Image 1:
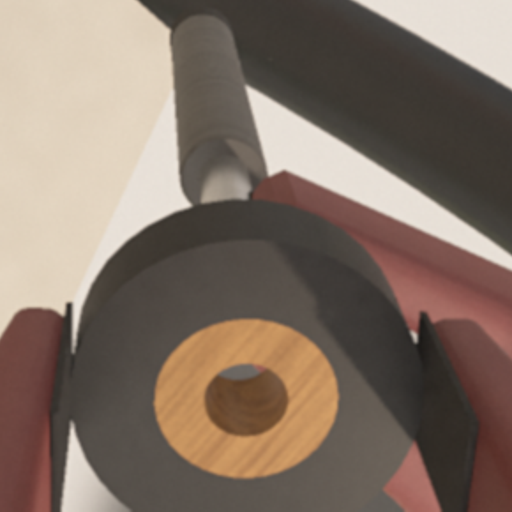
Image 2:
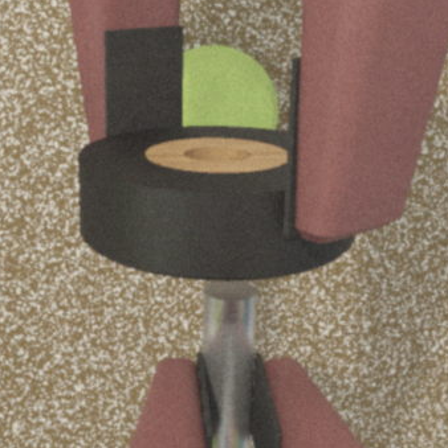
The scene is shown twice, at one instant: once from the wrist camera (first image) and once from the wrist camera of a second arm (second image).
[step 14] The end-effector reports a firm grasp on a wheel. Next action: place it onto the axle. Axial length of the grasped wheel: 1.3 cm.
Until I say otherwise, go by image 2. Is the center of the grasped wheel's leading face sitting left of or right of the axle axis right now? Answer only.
Left

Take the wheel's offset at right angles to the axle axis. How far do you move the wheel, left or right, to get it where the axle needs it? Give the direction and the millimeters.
2.6 mm right
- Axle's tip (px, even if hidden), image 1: (242, 292)
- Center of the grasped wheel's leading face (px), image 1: (238, 345)
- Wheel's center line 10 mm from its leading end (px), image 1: (244, 388)
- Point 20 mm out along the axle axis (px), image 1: (254, 369)
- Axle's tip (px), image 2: (230, 290)
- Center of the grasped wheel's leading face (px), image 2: (215, 231)
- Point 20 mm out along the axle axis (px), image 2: (233, 172)
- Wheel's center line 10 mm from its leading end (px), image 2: (216, 170)
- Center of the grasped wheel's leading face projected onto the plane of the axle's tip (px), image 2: (213, 290)
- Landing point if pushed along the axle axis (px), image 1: (232, 307)
